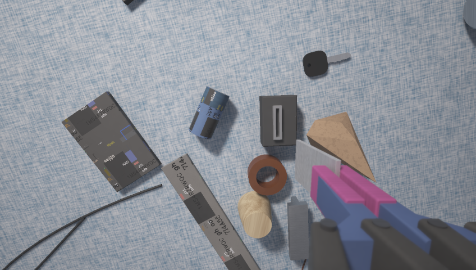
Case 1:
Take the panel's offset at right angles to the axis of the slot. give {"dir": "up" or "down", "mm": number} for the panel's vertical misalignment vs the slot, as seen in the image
{"dir": "down", "mm": 17.0}
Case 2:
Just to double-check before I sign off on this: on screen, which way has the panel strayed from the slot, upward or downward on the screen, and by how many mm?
Downward, 17.0 mm
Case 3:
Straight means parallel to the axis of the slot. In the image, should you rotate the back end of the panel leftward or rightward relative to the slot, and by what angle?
Leftward, 6°
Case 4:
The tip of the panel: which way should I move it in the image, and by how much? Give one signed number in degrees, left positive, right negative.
-6°
